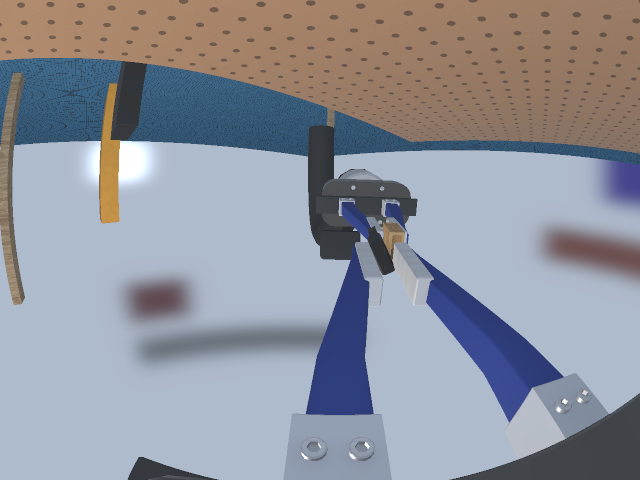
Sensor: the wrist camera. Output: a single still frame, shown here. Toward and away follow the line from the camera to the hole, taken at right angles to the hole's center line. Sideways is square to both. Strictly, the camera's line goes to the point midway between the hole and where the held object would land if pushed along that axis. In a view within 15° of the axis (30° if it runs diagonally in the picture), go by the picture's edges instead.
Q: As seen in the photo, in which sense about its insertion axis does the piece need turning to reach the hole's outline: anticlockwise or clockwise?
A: clockwise
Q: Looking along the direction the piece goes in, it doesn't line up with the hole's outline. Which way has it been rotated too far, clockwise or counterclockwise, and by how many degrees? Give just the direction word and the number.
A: counterclockwise 28.2
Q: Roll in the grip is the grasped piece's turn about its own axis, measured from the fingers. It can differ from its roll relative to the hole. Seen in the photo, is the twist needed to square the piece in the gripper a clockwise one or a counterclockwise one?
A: It's a clockwise twist.
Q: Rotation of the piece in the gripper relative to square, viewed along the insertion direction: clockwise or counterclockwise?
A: Counterclockwise
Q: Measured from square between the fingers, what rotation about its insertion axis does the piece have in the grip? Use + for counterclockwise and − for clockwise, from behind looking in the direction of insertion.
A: 28.2°
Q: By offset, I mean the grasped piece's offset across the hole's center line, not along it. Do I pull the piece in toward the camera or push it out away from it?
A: Push it out away from the camera, 14.2 mm.
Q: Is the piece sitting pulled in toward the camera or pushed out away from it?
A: Pulled in toward the camera, 14.2 mm.
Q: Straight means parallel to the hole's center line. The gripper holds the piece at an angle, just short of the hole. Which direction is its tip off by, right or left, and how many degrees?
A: Right, 2.9 degrees
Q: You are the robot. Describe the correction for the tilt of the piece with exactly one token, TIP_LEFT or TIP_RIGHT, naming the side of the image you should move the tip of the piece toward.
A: TIP_LEFT
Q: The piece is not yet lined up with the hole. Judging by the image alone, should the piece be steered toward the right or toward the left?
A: Toward the right
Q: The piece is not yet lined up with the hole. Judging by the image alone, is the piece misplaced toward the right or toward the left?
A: Toward the left
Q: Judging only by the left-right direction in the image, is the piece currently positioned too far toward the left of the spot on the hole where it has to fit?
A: Yes
